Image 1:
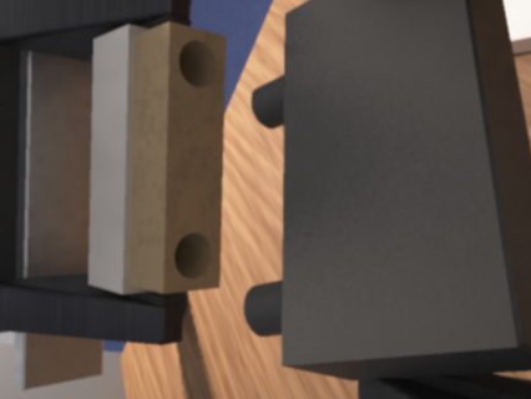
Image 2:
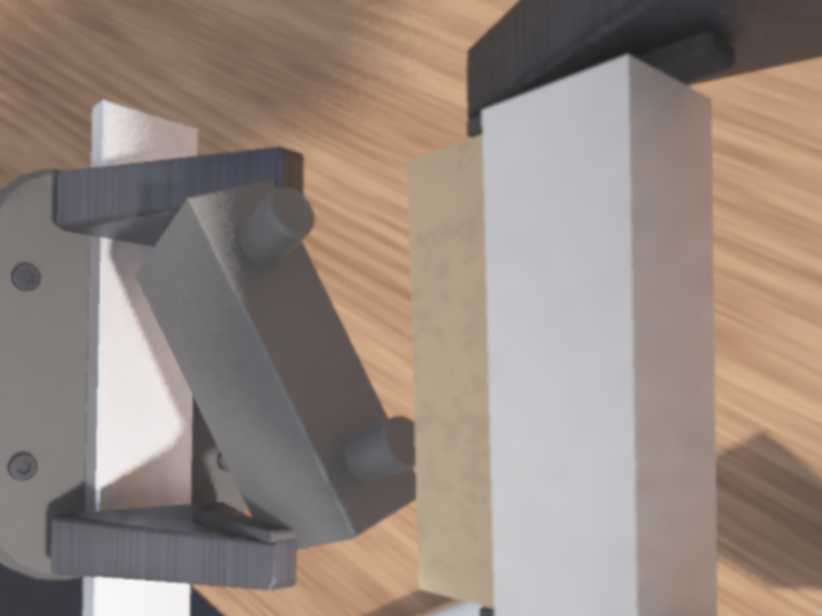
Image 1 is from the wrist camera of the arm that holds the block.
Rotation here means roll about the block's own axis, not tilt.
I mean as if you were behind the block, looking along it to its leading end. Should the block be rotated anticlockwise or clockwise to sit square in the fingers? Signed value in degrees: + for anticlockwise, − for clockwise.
22.7
